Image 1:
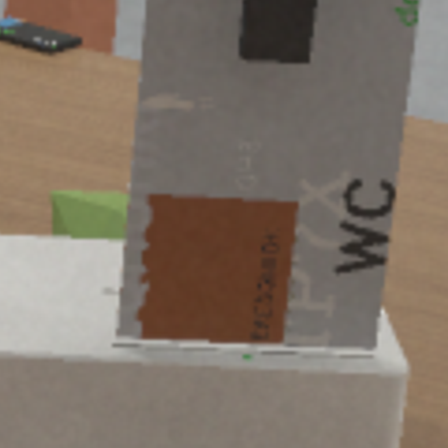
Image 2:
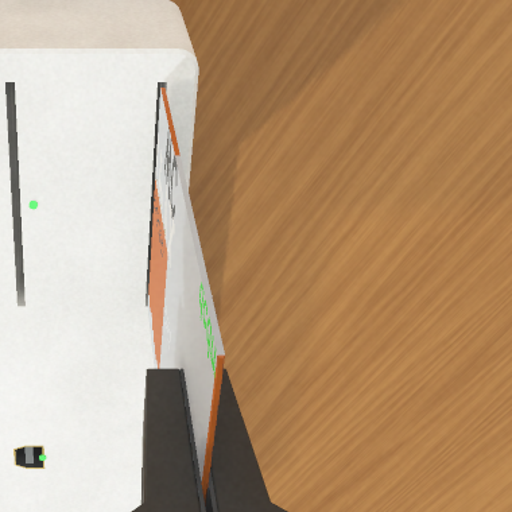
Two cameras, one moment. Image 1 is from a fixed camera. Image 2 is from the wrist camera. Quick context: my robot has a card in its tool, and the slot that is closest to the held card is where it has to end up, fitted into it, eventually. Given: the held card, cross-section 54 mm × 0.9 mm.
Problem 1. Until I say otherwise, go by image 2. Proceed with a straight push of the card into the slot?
Yes. It's lined up and straight, so guide it straight in.
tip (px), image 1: [246, 343]
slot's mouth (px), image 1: [245, 351]
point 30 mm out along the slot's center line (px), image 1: [259, 214]
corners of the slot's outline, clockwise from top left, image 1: [114, 343], [373, 355], [375, 359], [114, 346]
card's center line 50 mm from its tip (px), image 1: [271, 112]
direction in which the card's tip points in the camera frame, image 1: [-0.08, 0.92, 0.39]
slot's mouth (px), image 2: [155, 204]
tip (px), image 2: [155, 207]
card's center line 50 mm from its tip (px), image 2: [176, 348]
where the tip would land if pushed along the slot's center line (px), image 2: [155, 204]
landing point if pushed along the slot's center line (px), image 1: [245, 351]
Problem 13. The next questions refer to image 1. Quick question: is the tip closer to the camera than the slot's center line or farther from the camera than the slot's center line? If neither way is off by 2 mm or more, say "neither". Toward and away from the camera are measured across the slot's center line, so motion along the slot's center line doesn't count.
neither
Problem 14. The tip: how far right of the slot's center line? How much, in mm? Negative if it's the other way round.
0
